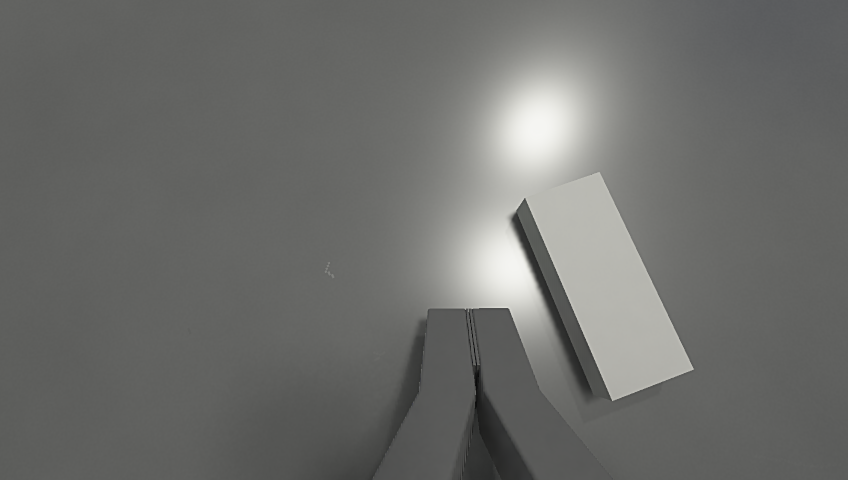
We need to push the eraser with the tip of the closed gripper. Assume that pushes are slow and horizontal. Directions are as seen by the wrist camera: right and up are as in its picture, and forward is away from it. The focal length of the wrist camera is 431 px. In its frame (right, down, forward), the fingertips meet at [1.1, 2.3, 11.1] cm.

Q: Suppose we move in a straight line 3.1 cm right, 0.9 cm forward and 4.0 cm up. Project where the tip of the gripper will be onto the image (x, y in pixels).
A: [574, 179]

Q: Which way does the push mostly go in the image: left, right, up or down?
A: up

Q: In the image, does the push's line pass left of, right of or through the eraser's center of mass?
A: Left of it

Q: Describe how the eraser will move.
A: It slides, and turns clockwise by about 35° (seen from above).
